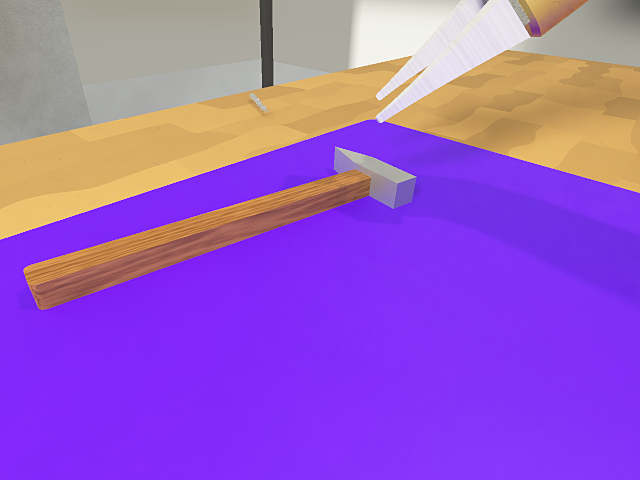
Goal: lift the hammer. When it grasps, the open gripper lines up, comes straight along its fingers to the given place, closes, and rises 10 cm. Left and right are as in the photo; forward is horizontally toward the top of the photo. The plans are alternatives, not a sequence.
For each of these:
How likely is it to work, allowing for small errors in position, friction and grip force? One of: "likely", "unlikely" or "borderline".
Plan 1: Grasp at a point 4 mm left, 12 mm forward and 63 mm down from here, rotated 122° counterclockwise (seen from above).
likely
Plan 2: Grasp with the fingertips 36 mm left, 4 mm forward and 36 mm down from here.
unlikely
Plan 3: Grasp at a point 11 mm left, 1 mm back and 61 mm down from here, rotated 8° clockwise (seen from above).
borderline
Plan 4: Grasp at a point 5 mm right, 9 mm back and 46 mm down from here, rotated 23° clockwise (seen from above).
unlikely
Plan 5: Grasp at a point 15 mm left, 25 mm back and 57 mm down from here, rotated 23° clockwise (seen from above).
unlikely
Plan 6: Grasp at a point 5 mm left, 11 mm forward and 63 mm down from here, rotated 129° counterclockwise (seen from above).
likely
